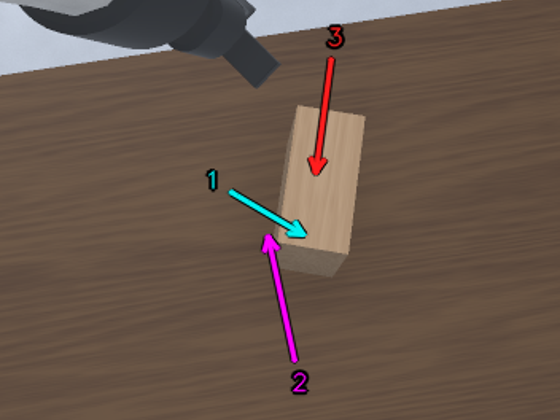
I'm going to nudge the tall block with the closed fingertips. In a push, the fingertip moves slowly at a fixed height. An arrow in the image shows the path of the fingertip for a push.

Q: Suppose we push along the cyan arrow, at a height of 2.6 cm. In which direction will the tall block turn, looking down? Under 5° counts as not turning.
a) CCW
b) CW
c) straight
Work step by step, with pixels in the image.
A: The push goes from (231, 192) to (303, 234).
In the image, it goes mostly right.
The center of mass is at (315, 194).
The push's line passes below the center of mass.
Pushing right, below the center of mass, turns it counterclockwise.
Answer: a
